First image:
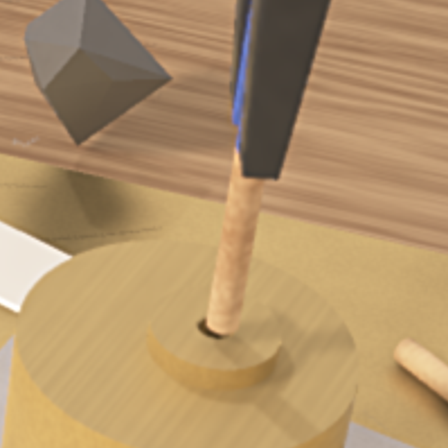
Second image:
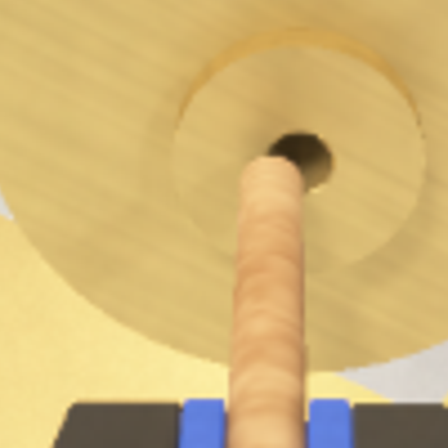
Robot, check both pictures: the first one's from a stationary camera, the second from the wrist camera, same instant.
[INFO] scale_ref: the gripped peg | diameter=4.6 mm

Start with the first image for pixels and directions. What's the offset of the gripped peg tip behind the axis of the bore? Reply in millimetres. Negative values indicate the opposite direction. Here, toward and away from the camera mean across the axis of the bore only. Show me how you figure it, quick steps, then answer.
The first image: tip at (222, 323), bore at (215, 326)
The second image: tip at (271, 184), bore at (299, 164)
Let g be the gap along the axis, d the offset away from the first image's camera, and s the offset to the right in the first image
s ≈ 0.9 mm
In the first image it looks 0.6 mm out along the axis: 0.79 g + 0.61 d = 0.6
In the second image it looks -2.1 mm across the axis (right is positive): 0.98 d - 0.21 s = -2.1
Solving: g = 2.3 mm, d = -2.0 mm
Answer: -2.0
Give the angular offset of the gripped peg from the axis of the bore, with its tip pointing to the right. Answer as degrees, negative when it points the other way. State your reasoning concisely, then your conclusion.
Tip at (222, 323)
20 mm back along its center line: (242, 210)
If it were straight, that would be at (242, 210)
The difference has a component of 0.0 px to the right
At about 7.3 px/mm, that's 0.0 / 7.3 = 0.0 mm
Its back end leans asin(0.0 / 20) = 0° that way
Answer: 0
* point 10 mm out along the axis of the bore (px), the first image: (225, 271)
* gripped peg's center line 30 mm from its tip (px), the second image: (267, 413)
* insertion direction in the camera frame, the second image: [-0.06, -0.48, 0.88]
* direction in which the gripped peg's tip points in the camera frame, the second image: [-0.06, -0.48, 0.88]
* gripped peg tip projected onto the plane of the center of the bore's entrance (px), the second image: (271, 170)
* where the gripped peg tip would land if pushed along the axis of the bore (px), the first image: (220, 336)
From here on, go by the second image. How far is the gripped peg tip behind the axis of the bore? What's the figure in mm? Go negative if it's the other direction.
0.5
